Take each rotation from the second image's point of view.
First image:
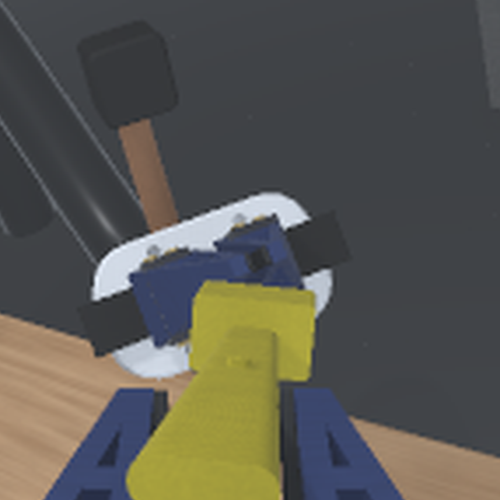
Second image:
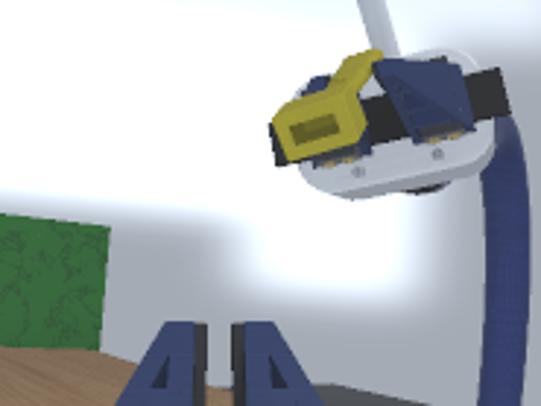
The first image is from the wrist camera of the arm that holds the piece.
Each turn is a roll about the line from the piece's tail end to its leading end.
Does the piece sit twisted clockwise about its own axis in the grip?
no
